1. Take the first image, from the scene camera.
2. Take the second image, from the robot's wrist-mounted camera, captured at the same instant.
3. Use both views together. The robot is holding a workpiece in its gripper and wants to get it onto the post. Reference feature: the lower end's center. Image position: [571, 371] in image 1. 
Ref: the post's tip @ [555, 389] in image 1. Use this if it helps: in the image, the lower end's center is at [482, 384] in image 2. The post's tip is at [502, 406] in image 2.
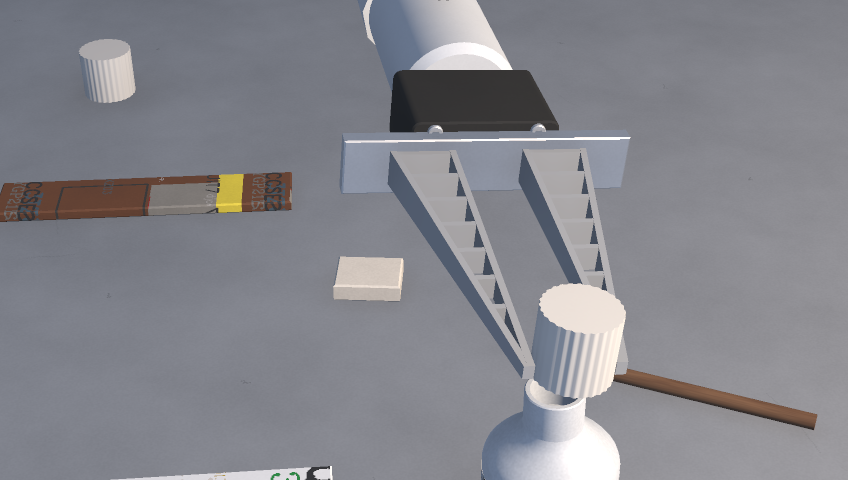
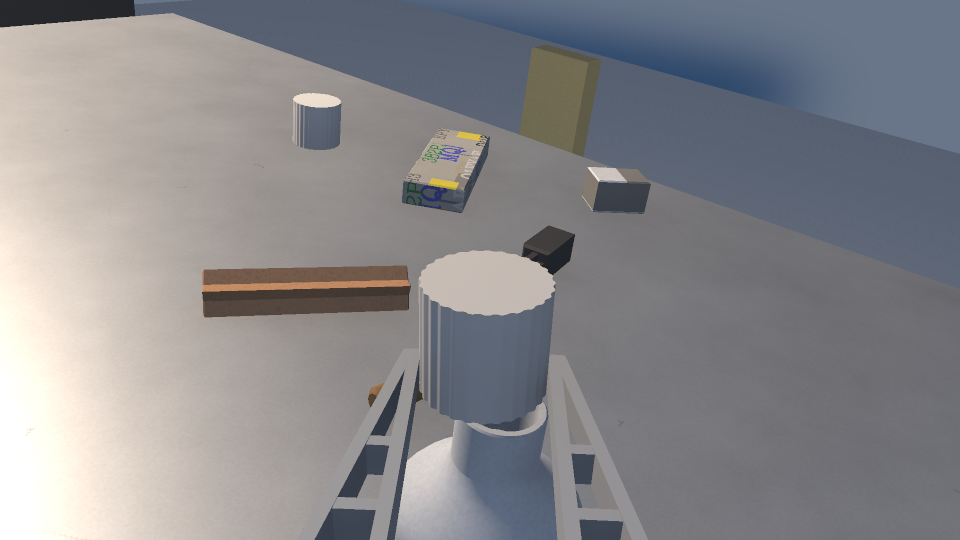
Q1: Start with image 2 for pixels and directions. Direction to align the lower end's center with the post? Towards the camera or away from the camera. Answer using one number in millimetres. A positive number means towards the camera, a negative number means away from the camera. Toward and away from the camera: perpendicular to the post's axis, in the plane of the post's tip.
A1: -1
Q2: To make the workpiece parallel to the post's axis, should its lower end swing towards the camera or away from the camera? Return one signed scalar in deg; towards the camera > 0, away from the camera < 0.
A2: 0
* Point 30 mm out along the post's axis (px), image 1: [561, 296]
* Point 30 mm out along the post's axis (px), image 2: [527, 257]
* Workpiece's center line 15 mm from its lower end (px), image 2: [486, 309]
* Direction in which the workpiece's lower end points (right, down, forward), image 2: [-0.03, 0.88, 0.47]
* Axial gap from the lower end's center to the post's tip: 5 mm
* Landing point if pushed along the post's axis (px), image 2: [479, 406]
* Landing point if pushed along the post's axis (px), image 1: [570, 386]
